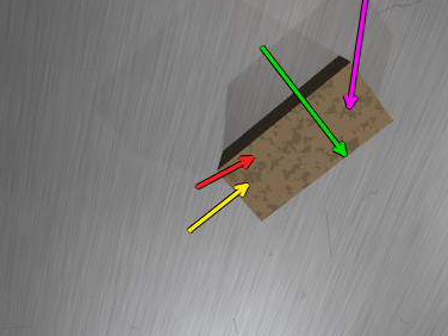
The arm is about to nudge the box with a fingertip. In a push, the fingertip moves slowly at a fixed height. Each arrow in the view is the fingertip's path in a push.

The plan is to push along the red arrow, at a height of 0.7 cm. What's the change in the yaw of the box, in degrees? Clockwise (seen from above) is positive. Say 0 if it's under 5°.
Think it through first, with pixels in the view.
The push goes from [197, 186] to [251, 158].
In the view, it goes mostly right.
The center of mass is at [300, 137]. Projected to the push's height, it's at [299, 132].
The push's line passes through the center of mass.
Pushing right, through the center of mass, slides it with almost no turn.
Answer: 0
